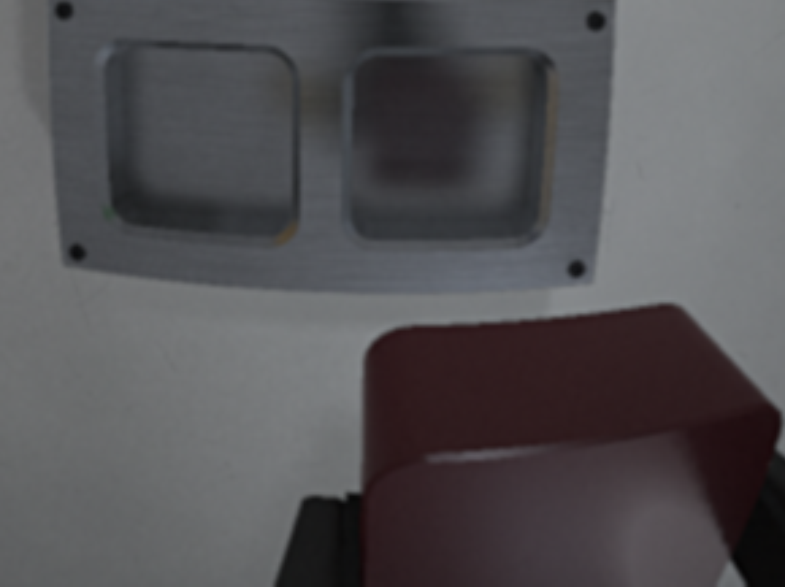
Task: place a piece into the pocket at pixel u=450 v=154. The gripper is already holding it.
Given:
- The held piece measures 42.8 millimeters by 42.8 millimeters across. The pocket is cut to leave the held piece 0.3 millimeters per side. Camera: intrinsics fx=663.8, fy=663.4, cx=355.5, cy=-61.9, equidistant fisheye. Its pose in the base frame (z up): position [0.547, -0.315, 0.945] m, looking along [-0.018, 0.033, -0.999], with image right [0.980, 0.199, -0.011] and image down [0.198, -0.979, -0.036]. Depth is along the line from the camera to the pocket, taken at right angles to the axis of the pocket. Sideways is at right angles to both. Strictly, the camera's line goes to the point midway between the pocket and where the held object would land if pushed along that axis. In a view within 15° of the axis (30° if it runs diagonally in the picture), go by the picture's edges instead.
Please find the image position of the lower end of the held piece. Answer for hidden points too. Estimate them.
(522, 443)
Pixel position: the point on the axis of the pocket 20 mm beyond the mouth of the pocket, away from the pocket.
(464, 183)
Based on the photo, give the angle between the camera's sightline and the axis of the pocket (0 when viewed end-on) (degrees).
18
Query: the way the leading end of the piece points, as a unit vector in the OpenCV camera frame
[0.01, 0.04, 1.00]
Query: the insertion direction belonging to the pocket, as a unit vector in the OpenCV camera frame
[0.01, 0.04, 1.00]
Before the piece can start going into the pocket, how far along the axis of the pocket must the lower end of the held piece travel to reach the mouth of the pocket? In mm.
69.6 mm
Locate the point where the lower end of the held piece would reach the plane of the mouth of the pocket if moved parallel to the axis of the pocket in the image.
(457, 245)
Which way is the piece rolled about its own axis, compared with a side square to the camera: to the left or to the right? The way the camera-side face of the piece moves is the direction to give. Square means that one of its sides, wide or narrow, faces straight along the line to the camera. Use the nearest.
Right
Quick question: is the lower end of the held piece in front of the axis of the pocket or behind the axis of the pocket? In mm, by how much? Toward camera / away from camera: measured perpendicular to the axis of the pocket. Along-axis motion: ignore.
21.5 mm behind
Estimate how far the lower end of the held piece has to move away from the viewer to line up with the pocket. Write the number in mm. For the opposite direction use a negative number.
-21.5
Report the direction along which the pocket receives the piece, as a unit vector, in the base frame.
[0.00, 0.00, -1.00]
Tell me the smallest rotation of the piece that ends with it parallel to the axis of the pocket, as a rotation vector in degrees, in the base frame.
[0, 0, 0]
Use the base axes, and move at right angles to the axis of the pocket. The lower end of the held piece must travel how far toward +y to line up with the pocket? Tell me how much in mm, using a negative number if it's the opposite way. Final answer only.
21.3
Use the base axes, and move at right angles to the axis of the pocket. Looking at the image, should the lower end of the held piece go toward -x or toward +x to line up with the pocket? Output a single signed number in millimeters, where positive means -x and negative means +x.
6.5
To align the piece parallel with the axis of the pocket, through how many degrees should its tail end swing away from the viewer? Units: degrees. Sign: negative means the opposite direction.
0
